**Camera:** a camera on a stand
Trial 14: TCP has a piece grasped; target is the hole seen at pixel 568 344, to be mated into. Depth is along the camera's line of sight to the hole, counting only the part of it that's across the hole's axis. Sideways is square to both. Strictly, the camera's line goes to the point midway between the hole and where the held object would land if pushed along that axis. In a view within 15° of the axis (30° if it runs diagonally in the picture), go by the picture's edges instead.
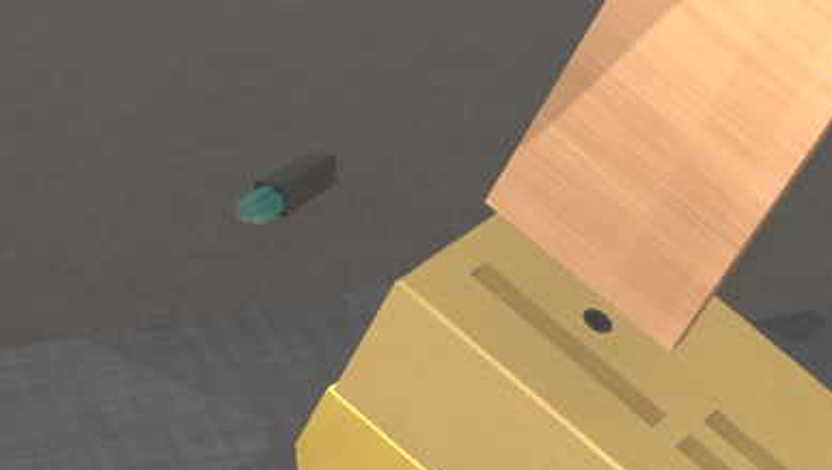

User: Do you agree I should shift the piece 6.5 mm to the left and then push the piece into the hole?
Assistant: No. That move goes the wrong way. Swing the piece's back end 4 degrees toward the viewer, pivoting on its tip. Move the piece 6.5 mm to the right. Then guide it straight in.
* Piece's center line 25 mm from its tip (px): (631, 196)
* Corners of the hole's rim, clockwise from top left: (469, 273), (485, 261), (667, 414), (652, 427)
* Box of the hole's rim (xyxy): [469, 261, 667, 427]
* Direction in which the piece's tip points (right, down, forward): [-0.44, 0.66, 0.61]
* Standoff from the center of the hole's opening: 20.1 mm
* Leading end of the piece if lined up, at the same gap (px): (605, 287)
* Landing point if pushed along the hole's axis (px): (545, 330)
